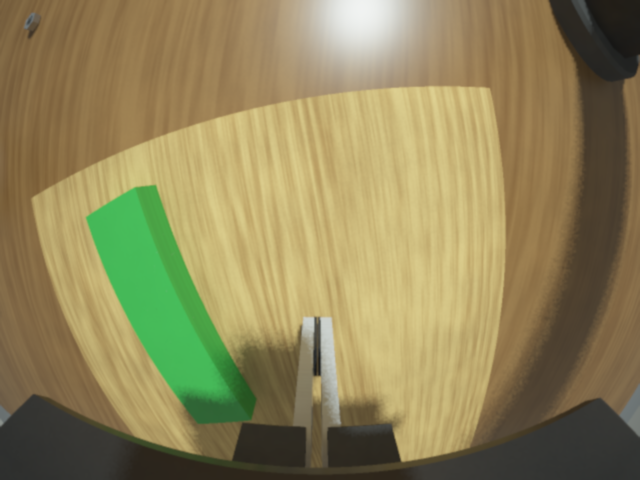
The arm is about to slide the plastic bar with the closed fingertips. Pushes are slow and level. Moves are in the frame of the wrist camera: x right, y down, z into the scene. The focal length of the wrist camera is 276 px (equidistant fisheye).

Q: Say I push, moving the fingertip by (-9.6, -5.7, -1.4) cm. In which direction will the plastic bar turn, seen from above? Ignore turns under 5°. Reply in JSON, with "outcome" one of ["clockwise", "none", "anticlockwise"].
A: {"outcome": "anticlockwise"}

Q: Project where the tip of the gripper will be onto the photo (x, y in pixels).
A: (99, 193)

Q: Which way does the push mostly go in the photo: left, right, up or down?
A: left

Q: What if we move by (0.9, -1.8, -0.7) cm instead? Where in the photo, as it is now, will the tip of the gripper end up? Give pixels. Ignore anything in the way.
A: (340, 289)

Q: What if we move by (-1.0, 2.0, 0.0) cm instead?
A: (292, 372)

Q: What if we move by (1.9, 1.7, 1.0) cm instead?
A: (358, 357)

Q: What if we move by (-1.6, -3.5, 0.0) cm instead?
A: (275, 243)
